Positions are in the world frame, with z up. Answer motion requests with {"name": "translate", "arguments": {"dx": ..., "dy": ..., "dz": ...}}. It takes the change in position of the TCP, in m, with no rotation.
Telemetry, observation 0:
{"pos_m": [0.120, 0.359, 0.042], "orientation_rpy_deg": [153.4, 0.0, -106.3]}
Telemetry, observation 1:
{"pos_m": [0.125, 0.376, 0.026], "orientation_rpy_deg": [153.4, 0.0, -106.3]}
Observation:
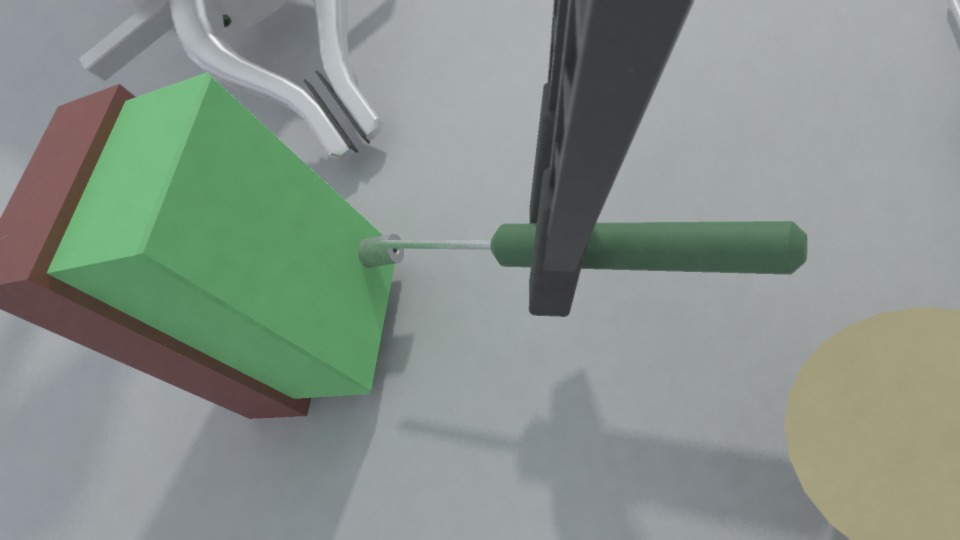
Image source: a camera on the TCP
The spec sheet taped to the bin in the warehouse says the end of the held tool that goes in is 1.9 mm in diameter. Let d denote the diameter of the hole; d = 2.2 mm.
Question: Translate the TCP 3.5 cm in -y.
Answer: {"name": "translate", "arguments": {"dx": 0.000, "dy": -0.035, "dz": 0.000}}
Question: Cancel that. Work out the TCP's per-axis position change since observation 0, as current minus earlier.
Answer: [0.005, 0.017, -0.016]
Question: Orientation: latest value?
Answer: [153.4, 0.0, -106.3]
